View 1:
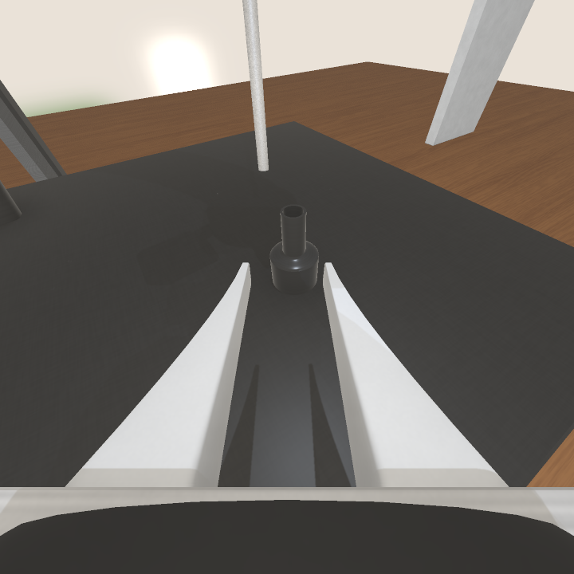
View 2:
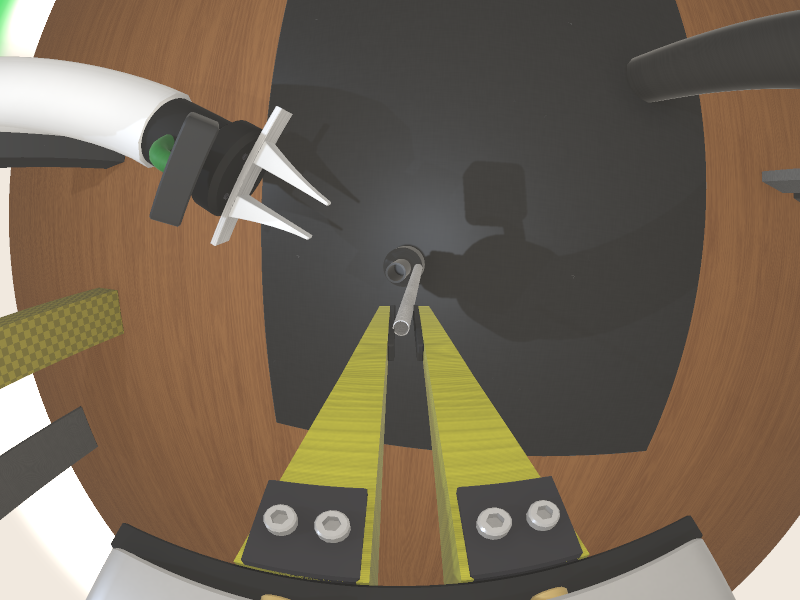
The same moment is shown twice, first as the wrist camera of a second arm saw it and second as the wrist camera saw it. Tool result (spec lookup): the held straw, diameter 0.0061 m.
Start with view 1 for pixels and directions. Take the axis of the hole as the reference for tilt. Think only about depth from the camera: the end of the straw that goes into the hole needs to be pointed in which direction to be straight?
Away from the camera
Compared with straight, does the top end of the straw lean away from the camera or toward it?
away
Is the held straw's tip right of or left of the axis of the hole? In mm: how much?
16.4 mm left
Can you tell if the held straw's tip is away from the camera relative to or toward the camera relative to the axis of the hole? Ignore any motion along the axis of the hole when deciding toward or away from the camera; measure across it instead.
Away
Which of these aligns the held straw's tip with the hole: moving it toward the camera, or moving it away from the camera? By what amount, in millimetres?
13.6 mm toward
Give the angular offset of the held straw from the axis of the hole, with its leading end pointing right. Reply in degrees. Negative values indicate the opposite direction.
-1
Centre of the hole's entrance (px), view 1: (293, 211)
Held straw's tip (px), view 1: (263, 169)
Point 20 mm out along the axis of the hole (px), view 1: (292, 179)
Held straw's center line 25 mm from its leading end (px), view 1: (259, 119)
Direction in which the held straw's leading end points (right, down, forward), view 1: [0.02, 0.71, 0.70]
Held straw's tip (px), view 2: (418, 267)
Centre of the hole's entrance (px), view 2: (395, 272)
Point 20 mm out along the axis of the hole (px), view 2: (390, 276)
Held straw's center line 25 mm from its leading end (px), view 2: (416, 275)
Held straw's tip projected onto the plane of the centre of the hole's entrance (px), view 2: (421, 264)
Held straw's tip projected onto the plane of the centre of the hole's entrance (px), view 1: (267, 201)
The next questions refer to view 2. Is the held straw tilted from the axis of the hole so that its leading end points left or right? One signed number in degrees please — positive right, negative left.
-3
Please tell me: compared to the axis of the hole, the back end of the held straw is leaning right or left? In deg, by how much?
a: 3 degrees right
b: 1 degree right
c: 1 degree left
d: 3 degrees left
a
